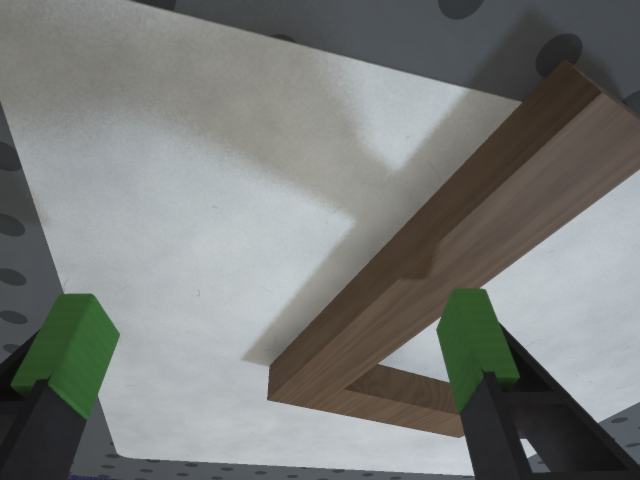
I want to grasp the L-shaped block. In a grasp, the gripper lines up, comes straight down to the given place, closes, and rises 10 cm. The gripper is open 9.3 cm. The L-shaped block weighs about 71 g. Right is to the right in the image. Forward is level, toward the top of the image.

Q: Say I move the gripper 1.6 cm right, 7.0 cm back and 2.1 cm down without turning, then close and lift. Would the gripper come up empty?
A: No

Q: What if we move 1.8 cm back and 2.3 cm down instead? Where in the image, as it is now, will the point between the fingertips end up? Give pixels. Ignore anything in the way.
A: [284, 286]

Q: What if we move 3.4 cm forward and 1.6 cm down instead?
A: [270, 180]

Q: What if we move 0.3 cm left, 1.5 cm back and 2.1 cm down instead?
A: [275, 285]
